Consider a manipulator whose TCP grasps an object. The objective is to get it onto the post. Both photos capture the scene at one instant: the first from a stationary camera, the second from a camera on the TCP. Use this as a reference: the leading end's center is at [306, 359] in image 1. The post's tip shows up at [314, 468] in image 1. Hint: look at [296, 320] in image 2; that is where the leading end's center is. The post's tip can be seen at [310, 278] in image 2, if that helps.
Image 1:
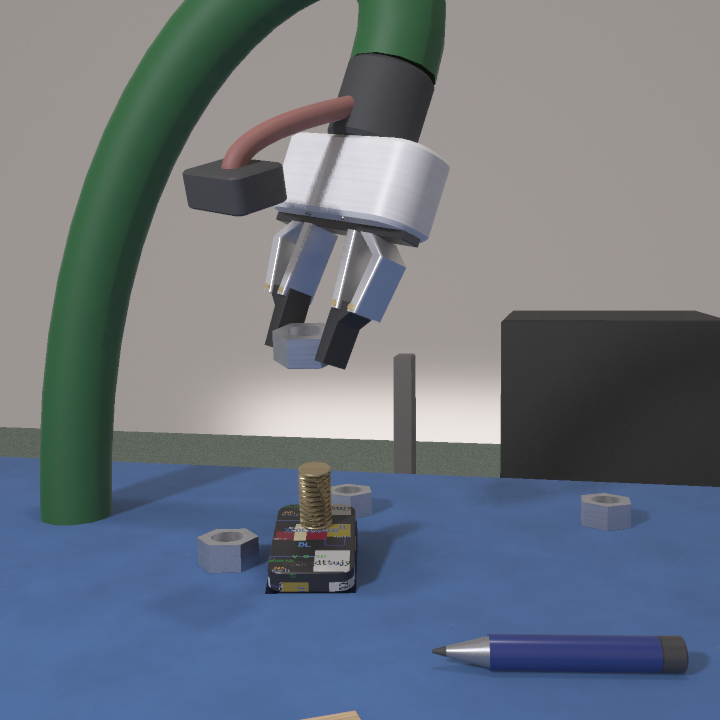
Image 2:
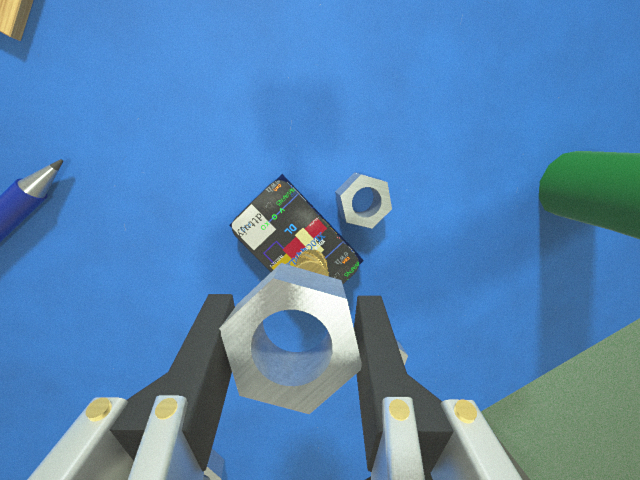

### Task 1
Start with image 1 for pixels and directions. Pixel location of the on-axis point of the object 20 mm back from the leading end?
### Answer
[305, 331]
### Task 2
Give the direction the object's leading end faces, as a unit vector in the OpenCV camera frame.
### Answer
[0.01, 0.95, 0.31]
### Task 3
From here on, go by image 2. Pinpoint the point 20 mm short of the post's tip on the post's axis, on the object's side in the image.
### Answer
[309, 288]
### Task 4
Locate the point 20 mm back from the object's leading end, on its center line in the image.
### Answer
[291, 347]
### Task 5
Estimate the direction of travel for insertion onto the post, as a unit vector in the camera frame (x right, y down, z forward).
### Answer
[-0.01, -0.14, 0.99]
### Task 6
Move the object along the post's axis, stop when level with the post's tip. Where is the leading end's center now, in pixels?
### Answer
[305, 267]
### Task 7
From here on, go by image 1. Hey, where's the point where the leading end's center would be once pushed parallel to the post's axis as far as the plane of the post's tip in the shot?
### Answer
[309, 472]
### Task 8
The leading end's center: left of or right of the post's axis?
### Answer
left
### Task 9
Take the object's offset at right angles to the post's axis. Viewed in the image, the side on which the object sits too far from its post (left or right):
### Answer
Left
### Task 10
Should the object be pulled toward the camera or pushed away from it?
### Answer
pushed
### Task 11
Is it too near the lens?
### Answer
Yes
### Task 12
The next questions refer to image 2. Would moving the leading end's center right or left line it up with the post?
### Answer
right
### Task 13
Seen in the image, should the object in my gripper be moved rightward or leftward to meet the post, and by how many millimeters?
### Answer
Rightward, 3.3 mm
